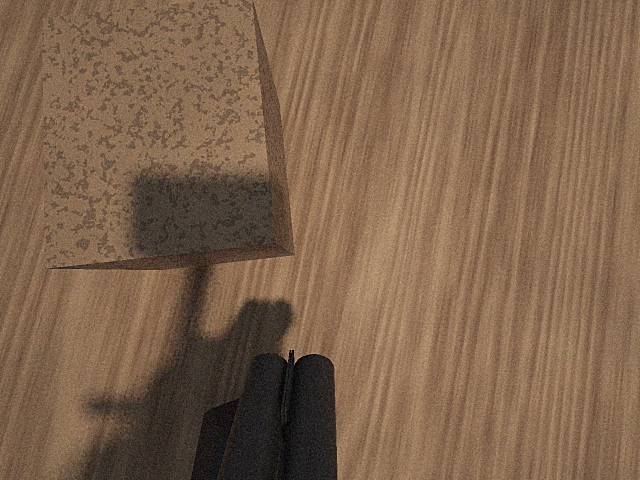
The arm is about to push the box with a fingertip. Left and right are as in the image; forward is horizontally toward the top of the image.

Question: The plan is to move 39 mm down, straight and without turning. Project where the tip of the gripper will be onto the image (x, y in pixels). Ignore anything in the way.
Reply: (300, 342)

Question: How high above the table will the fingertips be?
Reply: 30 mm

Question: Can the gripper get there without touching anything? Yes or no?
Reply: Yes

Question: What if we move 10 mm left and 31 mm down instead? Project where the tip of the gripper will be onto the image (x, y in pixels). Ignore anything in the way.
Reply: (278, 346)

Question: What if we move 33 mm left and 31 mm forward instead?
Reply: (203, 278)

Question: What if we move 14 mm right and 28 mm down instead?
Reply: (330, 348)

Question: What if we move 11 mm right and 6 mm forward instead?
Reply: (322, 349)

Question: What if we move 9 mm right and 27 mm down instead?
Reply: (318, 349)

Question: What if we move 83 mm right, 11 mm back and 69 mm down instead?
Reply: (447, 349)

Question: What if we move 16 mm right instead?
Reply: (339, 368)
